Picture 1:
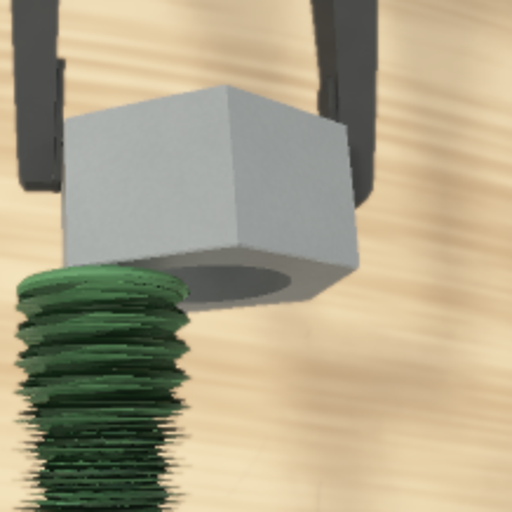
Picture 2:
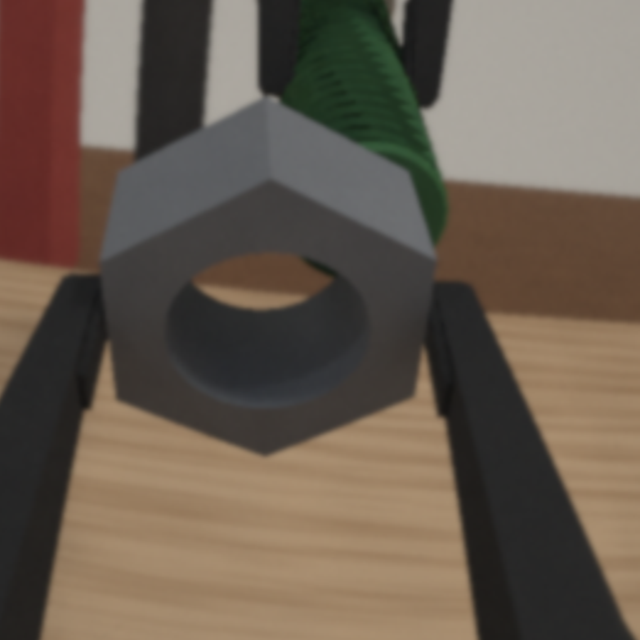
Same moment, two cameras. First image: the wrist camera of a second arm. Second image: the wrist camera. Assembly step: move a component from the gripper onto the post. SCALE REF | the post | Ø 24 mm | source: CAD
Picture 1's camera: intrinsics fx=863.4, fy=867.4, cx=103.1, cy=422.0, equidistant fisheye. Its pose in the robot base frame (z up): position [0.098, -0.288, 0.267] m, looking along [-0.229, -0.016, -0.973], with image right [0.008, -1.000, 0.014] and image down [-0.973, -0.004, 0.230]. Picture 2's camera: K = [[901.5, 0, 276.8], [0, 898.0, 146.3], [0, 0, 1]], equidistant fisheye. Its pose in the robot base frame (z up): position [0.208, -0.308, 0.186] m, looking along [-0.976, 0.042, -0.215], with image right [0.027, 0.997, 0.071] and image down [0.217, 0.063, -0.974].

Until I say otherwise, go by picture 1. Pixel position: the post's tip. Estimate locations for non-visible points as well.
[102, 284]
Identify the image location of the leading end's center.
[203, 286]
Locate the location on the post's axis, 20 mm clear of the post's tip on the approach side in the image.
[103, 145]
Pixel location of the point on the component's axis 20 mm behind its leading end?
[195, 151]
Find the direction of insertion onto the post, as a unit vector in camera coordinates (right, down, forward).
[0.00, 1.00, -0.06]
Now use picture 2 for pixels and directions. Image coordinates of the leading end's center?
[262, 239]
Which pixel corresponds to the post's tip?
[367, 219]
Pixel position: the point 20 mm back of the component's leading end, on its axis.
[267, 334]
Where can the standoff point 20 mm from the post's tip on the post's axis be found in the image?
[381, 311]
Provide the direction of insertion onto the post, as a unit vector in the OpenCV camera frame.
[-0.01, -0.49, 0.87]
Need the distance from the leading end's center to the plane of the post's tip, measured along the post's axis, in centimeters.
0.1 cm
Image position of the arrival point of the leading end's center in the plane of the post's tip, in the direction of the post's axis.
[262, 236]
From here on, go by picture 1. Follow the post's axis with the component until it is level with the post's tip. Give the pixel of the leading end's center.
[203, 291]
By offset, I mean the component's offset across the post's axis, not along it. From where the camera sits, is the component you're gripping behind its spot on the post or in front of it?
Behind
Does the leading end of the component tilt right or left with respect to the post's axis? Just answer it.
Right
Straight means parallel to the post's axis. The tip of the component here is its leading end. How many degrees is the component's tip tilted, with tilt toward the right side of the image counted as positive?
2°
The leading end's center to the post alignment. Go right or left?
Left
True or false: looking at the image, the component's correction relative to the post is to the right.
False
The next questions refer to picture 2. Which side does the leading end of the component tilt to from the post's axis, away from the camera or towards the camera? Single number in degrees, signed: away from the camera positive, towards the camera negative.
0
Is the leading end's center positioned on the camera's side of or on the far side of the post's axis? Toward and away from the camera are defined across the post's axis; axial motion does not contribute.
Far side
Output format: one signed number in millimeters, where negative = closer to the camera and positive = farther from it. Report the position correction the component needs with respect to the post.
-2
